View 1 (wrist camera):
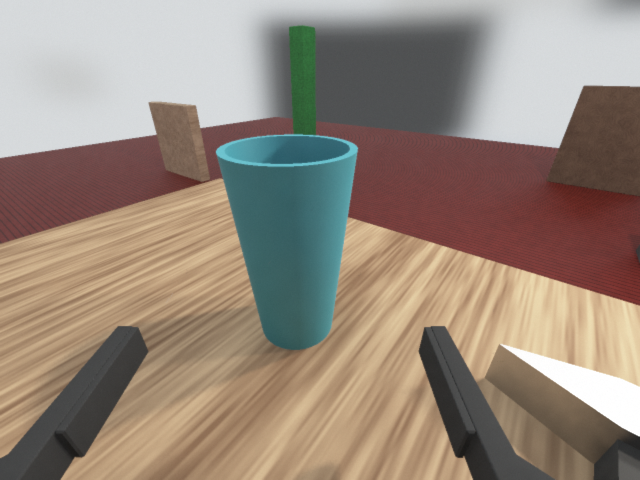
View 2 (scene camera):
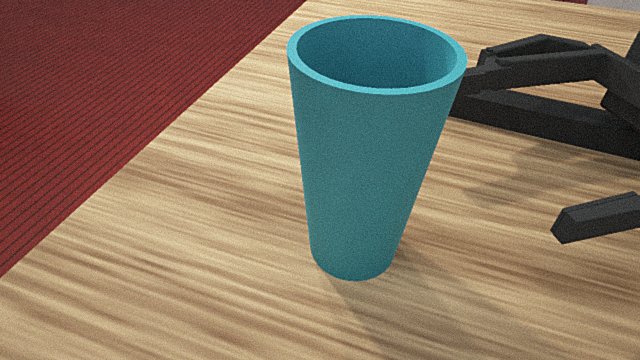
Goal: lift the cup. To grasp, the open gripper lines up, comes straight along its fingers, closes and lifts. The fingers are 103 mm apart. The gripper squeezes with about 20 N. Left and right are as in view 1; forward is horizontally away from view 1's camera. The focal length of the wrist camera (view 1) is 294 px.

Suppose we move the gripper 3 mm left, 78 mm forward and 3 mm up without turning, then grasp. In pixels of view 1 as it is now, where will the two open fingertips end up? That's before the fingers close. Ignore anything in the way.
(205, 232) and (377, 232)

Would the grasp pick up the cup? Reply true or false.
true

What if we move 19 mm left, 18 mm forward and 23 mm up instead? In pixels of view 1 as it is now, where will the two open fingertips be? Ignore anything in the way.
(100, 260) and (366, 260)

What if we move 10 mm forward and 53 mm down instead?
(186, 399) and (396, 399)

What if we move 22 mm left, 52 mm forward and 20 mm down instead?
(164, 290) and (347, 290)
